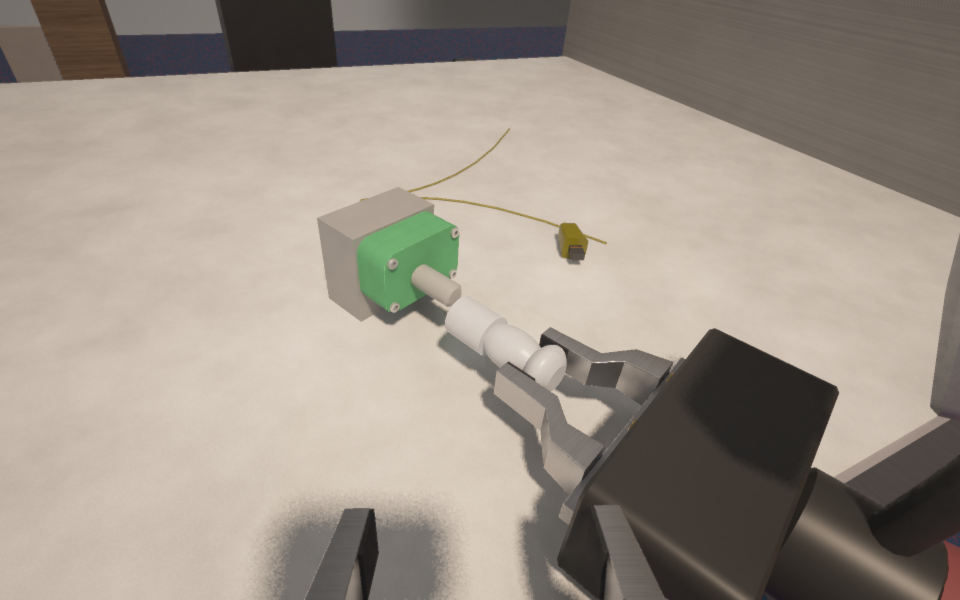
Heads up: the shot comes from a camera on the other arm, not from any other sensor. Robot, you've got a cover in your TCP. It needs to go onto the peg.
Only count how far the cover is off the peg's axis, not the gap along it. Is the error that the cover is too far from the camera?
No

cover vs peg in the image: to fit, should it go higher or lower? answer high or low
high

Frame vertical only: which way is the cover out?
Toward the bottom

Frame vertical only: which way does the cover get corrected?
Toward the top
